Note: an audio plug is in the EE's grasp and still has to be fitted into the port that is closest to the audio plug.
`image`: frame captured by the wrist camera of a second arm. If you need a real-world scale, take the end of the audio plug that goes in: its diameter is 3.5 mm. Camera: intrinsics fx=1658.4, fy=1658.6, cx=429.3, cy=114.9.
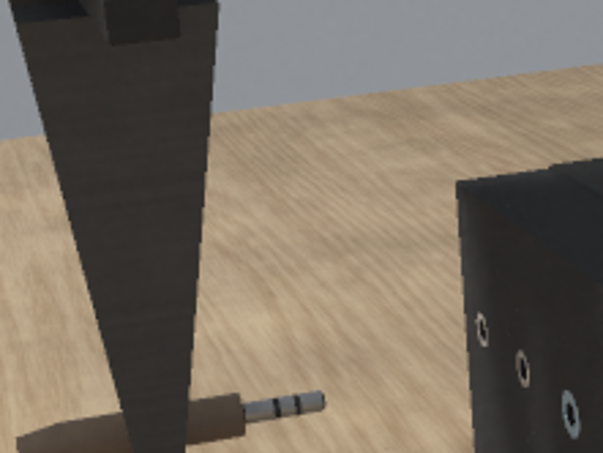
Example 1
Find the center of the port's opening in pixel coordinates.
[523, 368]
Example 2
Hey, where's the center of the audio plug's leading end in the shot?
[324, 400]
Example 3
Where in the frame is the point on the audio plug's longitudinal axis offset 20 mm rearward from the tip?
[204, 420]
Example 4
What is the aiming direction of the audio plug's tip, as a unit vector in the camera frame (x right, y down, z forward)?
[0.96, -0.12, 0.26]
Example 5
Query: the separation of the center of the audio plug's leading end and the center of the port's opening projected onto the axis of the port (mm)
35.1
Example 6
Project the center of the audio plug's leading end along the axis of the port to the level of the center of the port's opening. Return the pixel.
[523, 366]
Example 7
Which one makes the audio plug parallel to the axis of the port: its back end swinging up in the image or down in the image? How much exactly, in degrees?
0 deg
